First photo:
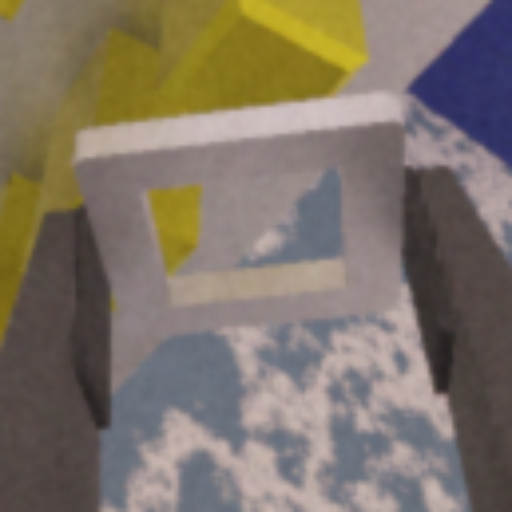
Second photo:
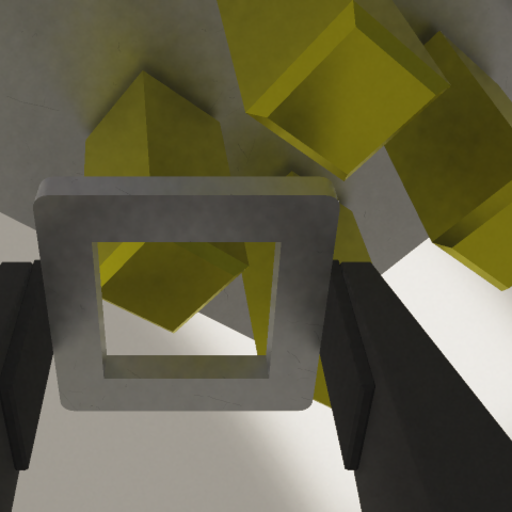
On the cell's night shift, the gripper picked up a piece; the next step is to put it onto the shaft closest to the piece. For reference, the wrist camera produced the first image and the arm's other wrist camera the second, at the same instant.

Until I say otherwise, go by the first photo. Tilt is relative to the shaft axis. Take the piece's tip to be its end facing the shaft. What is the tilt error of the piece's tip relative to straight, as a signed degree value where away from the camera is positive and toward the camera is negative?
-7°

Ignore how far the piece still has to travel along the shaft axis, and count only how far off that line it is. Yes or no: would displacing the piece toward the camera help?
Yes

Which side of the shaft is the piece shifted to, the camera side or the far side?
The far side, 11.5 mm.

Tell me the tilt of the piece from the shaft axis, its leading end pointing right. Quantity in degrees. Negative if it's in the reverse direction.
-5
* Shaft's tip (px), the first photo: (259, 86)
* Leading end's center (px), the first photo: (247, 212)
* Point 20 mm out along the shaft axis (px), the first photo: (261, 182)
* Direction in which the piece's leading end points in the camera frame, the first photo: [-0.04, -0.73, 0.68]
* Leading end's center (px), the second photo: (186, 292)
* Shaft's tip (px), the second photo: (164, 285)
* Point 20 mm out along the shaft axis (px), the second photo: (171, 377)
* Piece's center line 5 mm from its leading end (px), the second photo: (186, 314)
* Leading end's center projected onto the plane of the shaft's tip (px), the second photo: (180, 235)
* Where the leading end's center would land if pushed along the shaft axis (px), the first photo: (247, 150)
